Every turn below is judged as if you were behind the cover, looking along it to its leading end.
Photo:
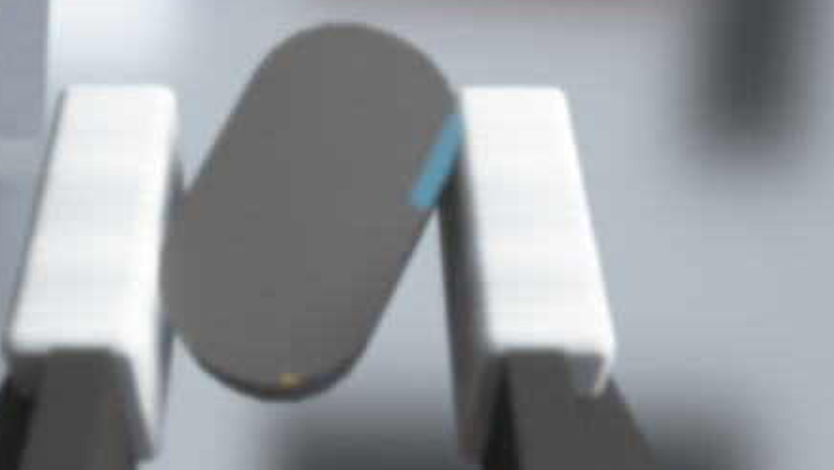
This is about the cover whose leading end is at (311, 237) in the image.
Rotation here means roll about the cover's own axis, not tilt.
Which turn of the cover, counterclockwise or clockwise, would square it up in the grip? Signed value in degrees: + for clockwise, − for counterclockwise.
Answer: -26
